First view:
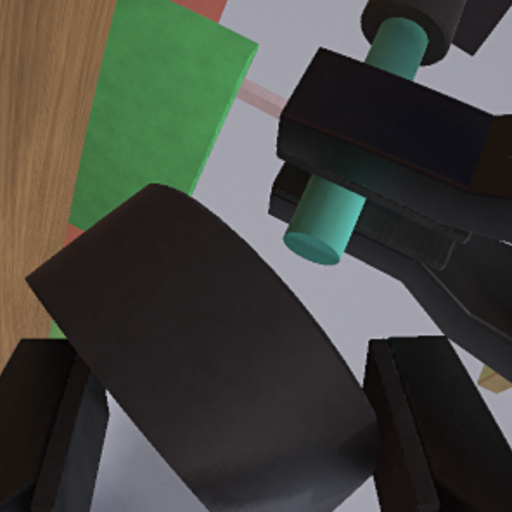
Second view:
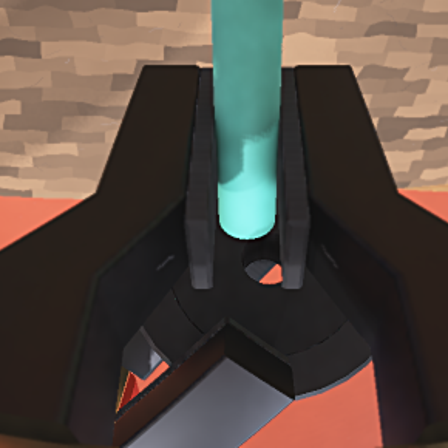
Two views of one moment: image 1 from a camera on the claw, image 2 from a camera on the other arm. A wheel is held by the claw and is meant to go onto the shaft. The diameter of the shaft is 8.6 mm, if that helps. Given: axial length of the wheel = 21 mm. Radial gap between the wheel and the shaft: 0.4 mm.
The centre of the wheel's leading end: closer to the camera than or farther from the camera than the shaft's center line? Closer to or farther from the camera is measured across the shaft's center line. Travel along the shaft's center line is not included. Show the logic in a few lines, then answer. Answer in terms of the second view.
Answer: The second view: leading end at [268, 257], shaft at [247, 218]
The first view: leading end at [259, 329], shaft at [311, 249]
Let g be the gap along the axis, d the offset away from the second view's camera, and s the offset to the right in the second view
s ≈ 3.6 mm
In the second view it looks 6.9 mm out along the axis: 0.68 g - 0.74 d + 0.02 s = 6.9
In the first view it looks 13.1 mm out along the axis: 0.92 g + 0.03 d + 0.38 s = 13.1
Solving: g = 12.7 mm, d = 2.4 mm
=> farther
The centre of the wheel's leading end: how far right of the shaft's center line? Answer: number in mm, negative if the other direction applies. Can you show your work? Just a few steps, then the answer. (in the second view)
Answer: Leading end at [268, 257], shaft at [247, 218]
Gap along the axis ≈ 12.6 mm
Pushed straight on, it lands at [270, 207]
Its miss has a component of 23.6 px right
Scale that way ≈ 6.47 px/mm
Offset = 23.6 / 6.47 = 3.6 mm
=> 3.6
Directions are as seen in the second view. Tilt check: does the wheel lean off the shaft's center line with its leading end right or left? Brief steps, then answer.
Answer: Leading end at [268, 257]
20 mm back along its center line: [264, 280]
If it were straight, that would be at [266, 319]
The difference has a component of 2.8 px left
At about 5.05 px/mm, that's 2.8 / 5.05 = 0.6 mm
Its rear end leans asin(0.6 / 20) = 2° that way, so its leading end points right
=> right
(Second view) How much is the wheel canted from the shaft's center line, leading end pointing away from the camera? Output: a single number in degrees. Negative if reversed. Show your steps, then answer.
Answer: Leading end at [268, 257]
20 mm back along its center line: [264, 280]
If it were straight, that would be at [266, 319]
The difference has a component of 33.9 px farther from the camera
At about 4.01 px/mm, that's 33.9 / 4.01 = 8.5 mm
Its rear end leans asin(8.5 / 20) = 25° that way, so its leading end points closer to the camera
=> -25
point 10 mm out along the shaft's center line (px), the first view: [283, 312]
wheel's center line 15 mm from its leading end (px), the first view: [176, 398]
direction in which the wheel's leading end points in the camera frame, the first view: [0.76, -0.61, 0.22]
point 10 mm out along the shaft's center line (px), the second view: [247, 258]
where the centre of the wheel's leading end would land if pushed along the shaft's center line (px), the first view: [294, 253]
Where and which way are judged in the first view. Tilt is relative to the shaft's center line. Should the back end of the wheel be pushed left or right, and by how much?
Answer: Right, 25°
